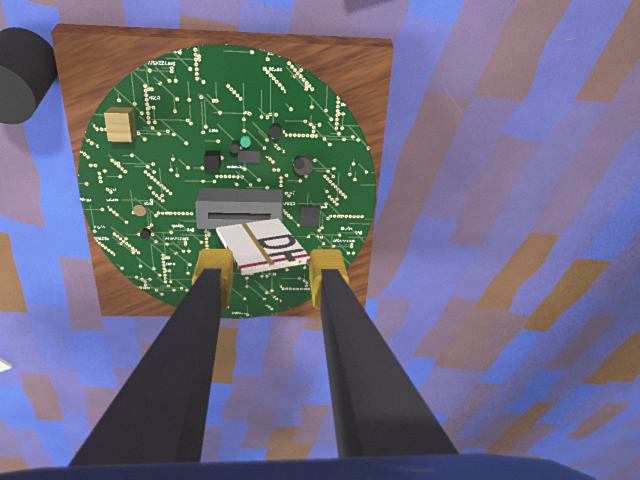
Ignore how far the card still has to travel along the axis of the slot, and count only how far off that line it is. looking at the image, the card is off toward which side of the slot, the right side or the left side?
the right side

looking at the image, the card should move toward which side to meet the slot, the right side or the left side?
the left side

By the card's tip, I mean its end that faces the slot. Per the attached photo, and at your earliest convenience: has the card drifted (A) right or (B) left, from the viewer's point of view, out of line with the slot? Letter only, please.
A

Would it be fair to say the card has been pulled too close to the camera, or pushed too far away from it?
pulled

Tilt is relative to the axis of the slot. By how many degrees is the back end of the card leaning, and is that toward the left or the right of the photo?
20°, toward the right.

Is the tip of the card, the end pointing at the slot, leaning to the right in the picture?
No

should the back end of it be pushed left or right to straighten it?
left
